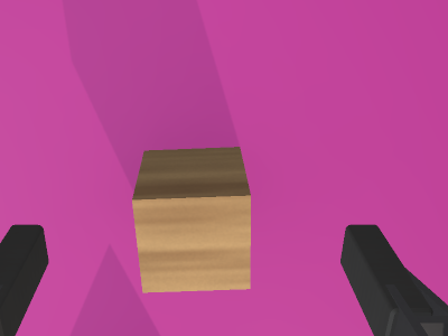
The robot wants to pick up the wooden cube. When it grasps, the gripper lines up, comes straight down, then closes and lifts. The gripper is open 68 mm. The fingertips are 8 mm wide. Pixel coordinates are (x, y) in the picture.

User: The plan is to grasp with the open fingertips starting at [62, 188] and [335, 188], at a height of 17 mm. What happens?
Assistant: It's held firmly, and lifts cleanly.
